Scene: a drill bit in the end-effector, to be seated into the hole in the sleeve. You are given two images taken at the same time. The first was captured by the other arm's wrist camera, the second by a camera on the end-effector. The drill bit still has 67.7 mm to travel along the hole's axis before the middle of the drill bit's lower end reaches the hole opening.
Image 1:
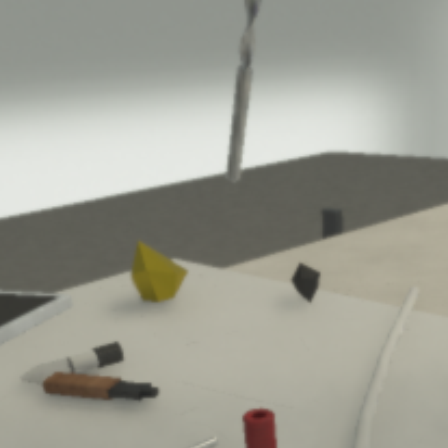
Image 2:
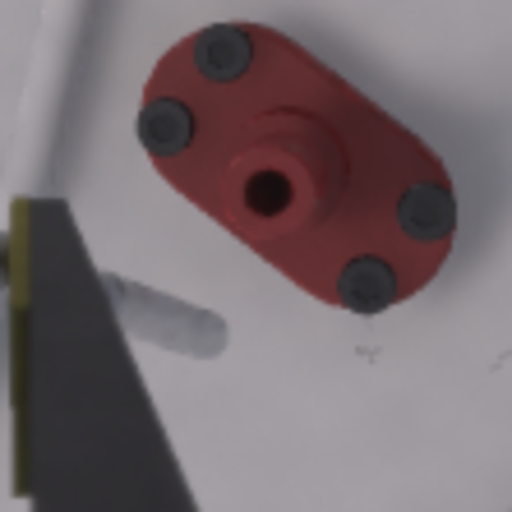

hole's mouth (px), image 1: [258, 414]
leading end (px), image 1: [232, 178]
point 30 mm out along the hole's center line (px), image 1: [250, 320]
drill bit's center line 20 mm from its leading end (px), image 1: [241, 97]
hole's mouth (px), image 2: [268, 193]
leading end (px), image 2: [206, 336]
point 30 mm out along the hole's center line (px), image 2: [241, 228]
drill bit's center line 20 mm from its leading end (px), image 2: [128, 308]
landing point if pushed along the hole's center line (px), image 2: [276, 228]
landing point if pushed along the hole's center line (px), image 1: [253, 410]
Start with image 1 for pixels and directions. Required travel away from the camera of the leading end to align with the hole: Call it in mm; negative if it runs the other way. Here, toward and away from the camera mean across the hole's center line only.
-3.6
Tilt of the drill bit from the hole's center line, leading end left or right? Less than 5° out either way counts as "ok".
left
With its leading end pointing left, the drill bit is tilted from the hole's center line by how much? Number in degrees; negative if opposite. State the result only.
12.0
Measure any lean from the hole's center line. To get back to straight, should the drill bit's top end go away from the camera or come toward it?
Away
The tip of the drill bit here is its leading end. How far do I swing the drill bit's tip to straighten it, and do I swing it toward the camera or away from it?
13.5°, toward the camera
